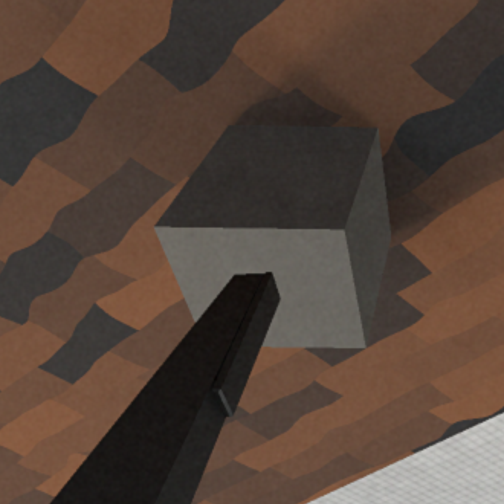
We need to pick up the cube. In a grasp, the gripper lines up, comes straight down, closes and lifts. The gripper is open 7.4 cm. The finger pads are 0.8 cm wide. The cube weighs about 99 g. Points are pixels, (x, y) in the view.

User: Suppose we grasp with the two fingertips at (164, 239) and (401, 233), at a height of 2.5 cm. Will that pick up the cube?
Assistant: Yes.
